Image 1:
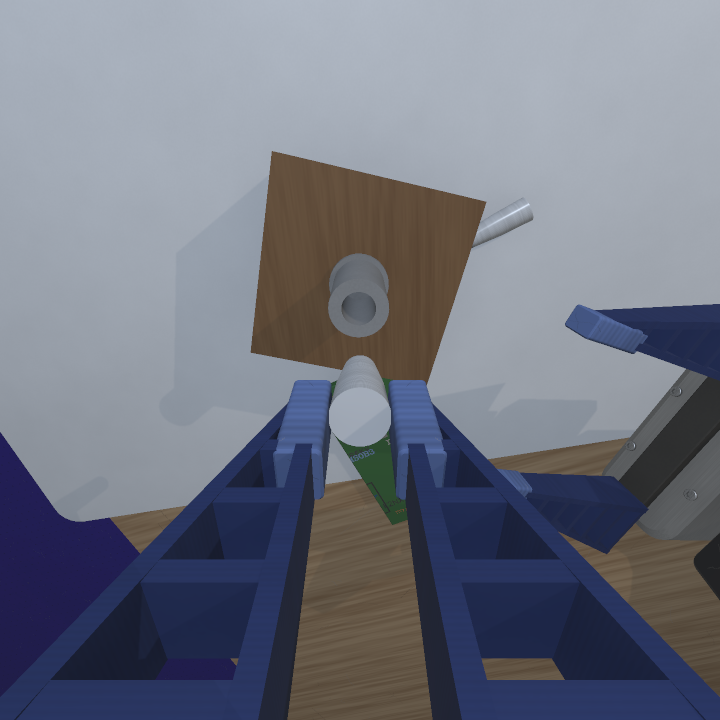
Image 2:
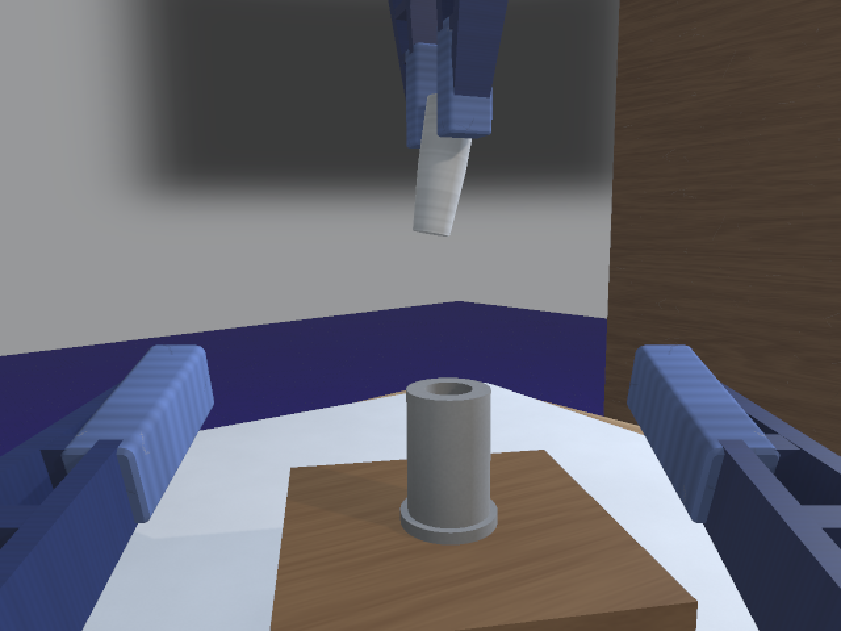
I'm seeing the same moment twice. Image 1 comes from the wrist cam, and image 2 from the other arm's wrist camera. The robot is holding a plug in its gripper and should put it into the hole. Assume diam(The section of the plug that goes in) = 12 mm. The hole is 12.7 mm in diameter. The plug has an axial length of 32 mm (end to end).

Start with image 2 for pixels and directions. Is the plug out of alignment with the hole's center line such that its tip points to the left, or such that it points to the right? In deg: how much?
left, 9.7°

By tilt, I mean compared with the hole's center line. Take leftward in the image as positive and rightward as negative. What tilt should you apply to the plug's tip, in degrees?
-9.7°

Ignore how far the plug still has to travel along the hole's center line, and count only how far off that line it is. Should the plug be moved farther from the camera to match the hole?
Yes

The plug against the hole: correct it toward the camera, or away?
away

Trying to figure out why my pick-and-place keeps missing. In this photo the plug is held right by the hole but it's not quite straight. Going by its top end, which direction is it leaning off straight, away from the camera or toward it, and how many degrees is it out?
Away from the camera, 4.2°
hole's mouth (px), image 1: (358, 309)
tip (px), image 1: (359, 371)
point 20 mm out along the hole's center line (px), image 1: (358, 328)
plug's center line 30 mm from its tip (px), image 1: (359, 412)
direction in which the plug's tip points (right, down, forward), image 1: [0.00, -0.26, 0.97]
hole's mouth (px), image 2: (448, 388)
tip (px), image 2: (431, 233)
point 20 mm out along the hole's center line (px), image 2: (448, 313)
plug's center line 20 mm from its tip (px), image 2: (444, 152)
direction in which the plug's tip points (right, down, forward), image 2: [-0.16, 0.98, 0.08]
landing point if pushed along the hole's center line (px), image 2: (431, 390)
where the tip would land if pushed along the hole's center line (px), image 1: (359, 321)
